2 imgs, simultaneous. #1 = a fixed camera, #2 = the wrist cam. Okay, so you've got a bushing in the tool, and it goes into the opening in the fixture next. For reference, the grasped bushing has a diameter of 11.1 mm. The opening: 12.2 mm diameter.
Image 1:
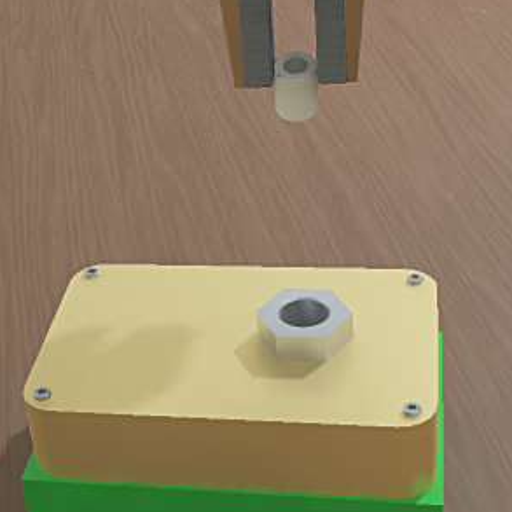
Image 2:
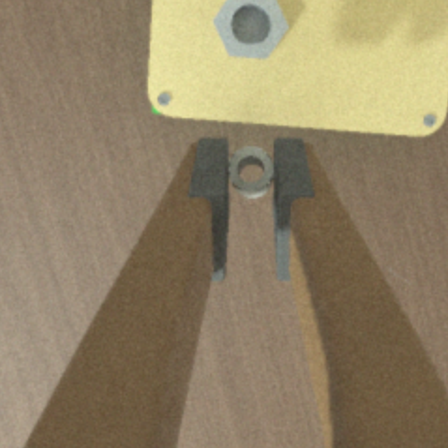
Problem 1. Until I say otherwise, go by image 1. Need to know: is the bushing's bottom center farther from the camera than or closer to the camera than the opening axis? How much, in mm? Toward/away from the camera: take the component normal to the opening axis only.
40.7 mm farther

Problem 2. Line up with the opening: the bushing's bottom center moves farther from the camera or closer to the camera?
closer

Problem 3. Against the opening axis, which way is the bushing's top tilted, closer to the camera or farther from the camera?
closer

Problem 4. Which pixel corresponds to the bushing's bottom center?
(296, 106)

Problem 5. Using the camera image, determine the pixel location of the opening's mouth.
(303, 312)

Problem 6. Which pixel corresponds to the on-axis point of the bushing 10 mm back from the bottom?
(295, 77)

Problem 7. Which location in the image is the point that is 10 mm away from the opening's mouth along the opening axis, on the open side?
(302, 277)

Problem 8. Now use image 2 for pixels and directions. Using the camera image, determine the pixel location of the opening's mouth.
(250, 24)

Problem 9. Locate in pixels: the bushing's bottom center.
(252, 176)

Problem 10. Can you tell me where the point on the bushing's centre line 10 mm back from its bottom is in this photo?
(251, 171)

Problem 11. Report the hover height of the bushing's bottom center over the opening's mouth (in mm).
36.3

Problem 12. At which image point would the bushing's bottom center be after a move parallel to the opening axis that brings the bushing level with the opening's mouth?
(252, 154)

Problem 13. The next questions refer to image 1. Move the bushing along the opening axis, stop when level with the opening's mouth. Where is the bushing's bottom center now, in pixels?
(303, 226)
